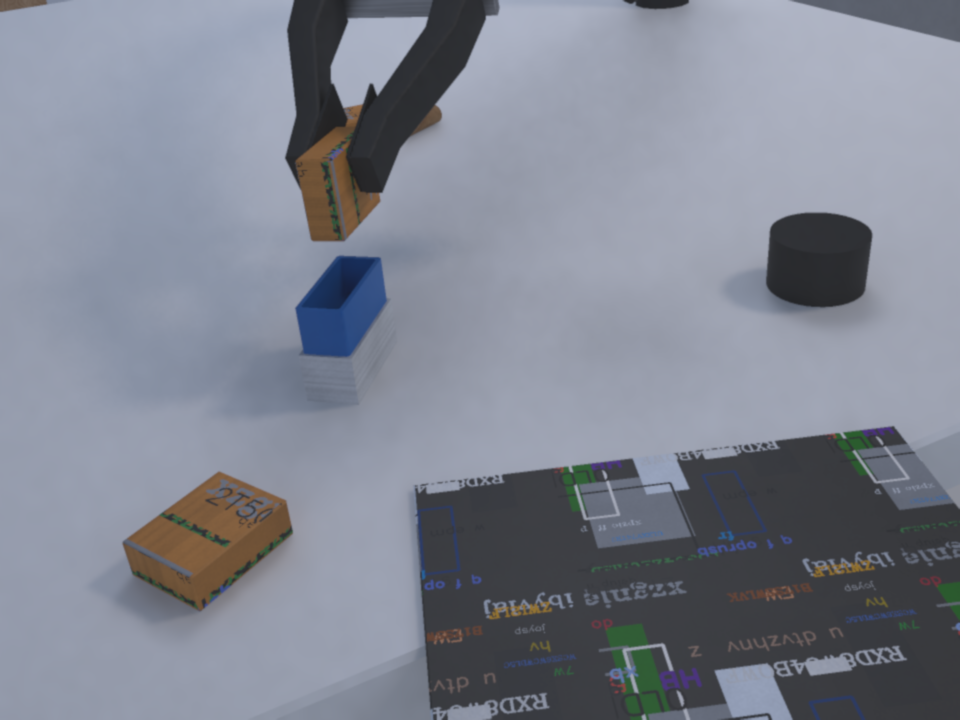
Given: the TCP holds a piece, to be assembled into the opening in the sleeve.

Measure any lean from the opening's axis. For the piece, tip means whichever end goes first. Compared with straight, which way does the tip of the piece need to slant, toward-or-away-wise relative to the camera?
Away from the camera
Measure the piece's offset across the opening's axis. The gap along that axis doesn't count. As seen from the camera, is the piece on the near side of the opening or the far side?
far
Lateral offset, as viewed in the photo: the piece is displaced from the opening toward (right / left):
Right
